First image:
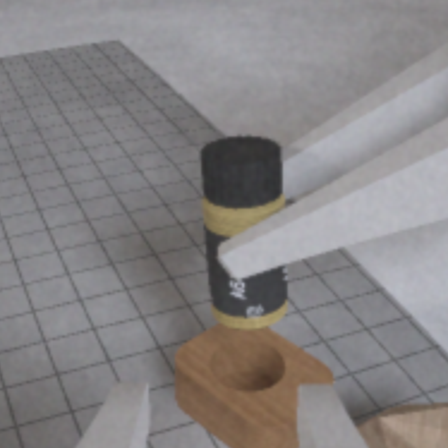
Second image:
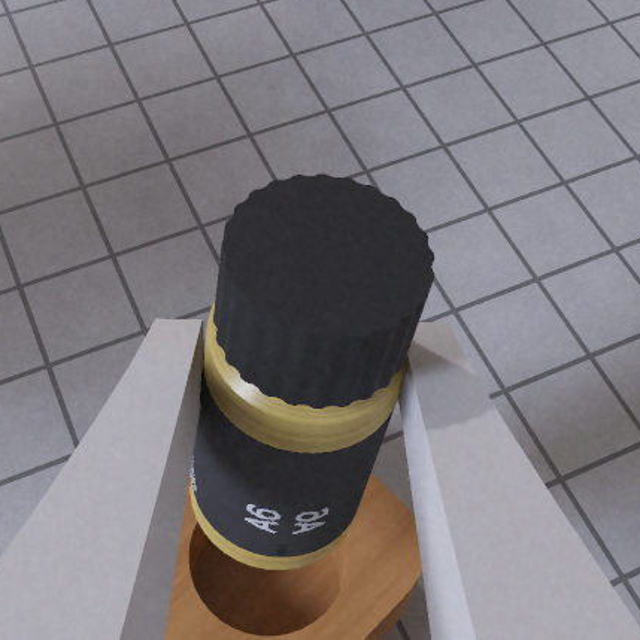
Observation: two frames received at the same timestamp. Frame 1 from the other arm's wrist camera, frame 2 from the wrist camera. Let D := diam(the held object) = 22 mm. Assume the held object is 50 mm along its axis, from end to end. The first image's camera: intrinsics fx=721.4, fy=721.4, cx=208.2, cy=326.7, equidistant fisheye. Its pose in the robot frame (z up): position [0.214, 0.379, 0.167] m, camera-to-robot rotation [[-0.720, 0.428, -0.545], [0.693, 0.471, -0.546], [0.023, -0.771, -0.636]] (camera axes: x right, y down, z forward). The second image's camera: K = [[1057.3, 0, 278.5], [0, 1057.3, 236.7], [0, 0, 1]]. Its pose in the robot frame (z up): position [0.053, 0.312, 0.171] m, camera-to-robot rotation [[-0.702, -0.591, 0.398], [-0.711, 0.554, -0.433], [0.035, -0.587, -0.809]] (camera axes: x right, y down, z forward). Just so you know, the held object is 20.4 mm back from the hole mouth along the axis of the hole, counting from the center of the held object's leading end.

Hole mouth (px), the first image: (247, 364)

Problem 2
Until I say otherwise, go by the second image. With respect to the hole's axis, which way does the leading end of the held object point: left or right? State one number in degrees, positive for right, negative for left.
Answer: -4

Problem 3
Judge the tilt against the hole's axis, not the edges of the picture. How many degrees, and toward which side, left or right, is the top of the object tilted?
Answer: 4 degrees, right
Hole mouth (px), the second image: (268, 554)
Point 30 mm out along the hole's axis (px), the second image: (274, 471)
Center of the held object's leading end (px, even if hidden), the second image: (272, 497)
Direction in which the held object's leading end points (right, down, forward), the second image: [-0.11, 0.66, 0.74]
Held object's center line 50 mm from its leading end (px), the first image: (240, 150)
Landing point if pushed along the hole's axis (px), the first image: (245, 364)

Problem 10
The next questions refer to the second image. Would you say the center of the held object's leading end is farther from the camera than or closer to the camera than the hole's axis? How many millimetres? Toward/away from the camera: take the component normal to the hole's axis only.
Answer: Farther, 0.6 mm
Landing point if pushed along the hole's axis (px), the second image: (268, 550)
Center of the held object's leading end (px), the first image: (249, 312)
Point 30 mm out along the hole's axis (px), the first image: (253, 286)

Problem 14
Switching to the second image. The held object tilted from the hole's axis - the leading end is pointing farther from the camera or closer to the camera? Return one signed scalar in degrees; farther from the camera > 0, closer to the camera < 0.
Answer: -6

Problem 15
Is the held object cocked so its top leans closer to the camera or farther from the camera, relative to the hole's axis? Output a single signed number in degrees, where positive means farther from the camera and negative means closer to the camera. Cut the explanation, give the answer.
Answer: 6
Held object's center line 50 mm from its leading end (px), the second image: (328, 253)

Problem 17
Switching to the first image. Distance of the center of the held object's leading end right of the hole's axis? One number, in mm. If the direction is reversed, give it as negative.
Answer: -0.6

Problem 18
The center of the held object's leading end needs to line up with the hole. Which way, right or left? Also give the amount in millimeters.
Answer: Right, 0.6 mm
